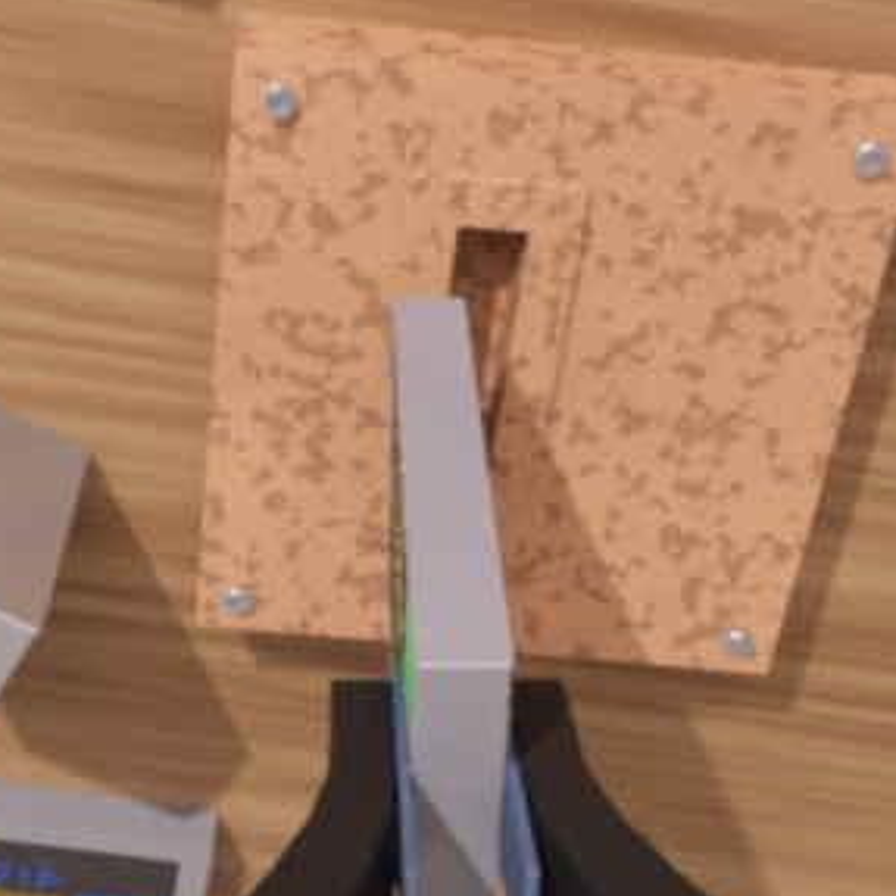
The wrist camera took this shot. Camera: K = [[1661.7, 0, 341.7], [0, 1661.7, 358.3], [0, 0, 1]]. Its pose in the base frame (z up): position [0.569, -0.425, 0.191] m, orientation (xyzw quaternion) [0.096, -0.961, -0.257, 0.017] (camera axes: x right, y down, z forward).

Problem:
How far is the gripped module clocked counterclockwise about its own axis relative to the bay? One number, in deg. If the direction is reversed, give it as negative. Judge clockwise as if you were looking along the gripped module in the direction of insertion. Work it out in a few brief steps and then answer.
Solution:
Across its leading end, its midline runs from [390, 446] to [457, 446]
Matched to the bay, that would run from [390, 444] to [457, 449]
So it's rolled about 6° counterclockwise
=> 6

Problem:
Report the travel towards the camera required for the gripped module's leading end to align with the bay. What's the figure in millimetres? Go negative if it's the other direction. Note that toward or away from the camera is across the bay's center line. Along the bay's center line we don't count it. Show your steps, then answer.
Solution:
Leading end at [424, 446], bay at [470, 378]
Gap along the axis ≈ 9.9 mm
Pushed straight in, it lands at [422, 405]
Its miss has a component of 23.0 px farther from the camera
Scale that way ≈ 6.72 px/mm
Offset = 23.0 / 6.72 = 3.4 mm
=> 3.4

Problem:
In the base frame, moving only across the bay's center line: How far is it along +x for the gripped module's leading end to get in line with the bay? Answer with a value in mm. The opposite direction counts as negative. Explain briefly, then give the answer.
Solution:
Move right ≈ 6.4 mm, along [-0.96, -0.29, 0.00]
Move farther from the camera ≈ -3.4 mm, along [-0.29, 0.96, 0.00]
x: 6.4 × -0.96 + -3.4 × -0.29 = -5.2 mm
=> -5.2

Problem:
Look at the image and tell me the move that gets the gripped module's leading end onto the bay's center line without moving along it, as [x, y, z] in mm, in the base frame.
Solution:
[-5.1, -5.1, 0.0]

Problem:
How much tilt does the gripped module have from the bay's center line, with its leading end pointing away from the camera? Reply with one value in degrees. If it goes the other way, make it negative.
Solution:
0

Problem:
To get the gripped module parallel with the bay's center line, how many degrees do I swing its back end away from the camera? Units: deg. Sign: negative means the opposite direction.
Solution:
0

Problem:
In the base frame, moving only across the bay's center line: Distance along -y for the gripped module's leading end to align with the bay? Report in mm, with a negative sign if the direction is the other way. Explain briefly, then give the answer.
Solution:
Move right ≈ 6.4 mm, along [-0.96, -0.29, 0.00]
Move farther from the camera ≈ -3.4 mm, along [-0.29, 0.96, 0.00]
y: 6.4 × -0.29 + -3.4 × 0.96 = -5.1 mm
=> 5.1

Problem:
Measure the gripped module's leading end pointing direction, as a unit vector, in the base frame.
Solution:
[0.02, 0.00, -1.00]

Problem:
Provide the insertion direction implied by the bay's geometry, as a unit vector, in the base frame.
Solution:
[0.00, 0.00, -1.00]
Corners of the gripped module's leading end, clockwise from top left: [393, 297], [464, 297], [452, 581], [388, 581]
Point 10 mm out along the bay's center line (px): [474, 420]
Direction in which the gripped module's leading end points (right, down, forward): [0.00, -0.50, 0.87]
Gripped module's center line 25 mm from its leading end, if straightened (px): [430, 570]
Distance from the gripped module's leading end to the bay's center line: 7.2 mm
